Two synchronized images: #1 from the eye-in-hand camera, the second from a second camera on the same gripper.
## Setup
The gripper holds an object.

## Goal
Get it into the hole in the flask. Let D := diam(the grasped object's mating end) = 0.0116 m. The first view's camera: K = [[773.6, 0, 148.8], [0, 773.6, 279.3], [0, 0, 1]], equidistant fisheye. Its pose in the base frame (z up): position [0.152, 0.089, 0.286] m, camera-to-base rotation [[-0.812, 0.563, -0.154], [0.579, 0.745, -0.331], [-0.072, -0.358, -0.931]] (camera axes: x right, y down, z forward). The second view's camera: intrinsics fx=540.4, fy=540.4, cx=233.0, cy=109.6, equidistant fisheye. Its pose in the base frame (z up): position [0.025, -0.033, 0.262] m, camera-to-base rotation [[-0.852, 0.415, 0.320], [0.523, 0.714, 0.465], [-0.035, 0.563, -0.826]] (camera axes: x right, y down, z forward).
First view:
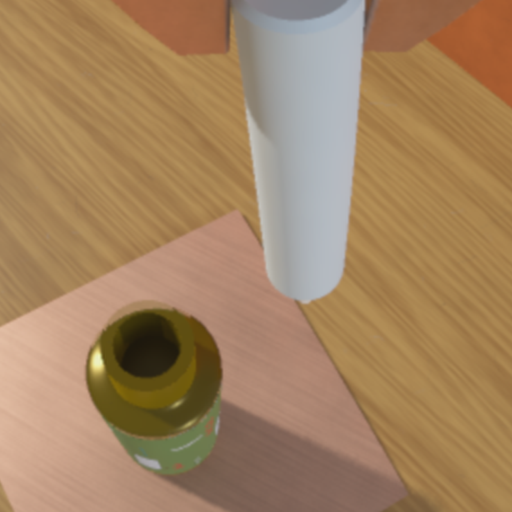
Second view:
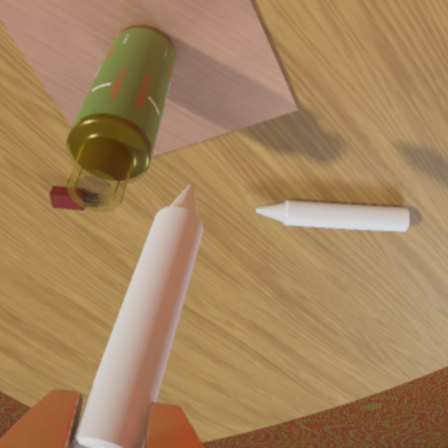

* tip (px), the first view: [304, 298]
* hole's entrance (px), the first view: [146, 345]
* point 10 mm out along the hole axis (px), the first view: [142, 331]
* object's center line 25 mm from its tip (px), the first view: [304, 247]
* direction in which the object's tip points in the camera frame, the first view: [0.18, 0.39, 0.90]
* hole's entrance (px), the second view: [94, 191]
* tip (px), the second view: [191, 187]
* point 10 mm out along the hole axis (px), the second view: [88, 212]
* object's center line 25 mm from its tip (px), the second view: [173, 241]
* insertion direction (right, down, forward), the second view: [0.04, -0.56, 0.83]
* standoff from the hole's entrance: 3 mm
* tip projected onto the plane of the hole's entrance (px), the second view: [191, 182]
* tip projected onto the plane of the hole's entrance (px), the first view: [303, 302]
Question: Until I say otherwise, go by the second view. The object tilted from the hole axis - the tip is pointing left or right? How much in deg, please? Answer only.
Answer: 7 deg right
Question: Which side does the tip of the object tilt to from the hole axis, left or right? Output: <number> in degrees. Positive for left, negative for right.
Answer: -7
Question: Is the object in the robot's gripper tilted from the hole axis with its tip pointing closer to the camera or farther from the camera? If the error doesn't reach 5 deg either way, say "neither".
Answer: neither
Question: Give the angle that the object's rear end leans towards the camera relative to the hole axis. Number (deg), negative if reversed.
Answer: 1
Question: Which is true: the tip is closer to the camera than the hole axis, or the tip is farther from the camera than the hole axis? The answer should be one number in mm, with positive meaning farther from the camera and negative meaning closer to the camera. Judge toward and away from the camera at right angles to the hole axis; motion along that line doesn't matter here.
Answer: -15
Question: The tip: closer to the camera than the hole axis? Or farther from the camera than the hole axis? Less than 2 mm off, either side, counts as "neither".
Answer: closer
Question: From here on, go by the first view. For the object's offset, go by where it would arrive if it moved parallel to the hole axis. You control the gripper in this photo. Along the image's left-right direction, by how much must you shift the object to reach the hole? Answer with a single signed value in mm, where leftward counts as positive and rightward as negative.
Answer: +33 mm
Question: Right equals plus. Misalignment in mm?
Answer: 33 mm
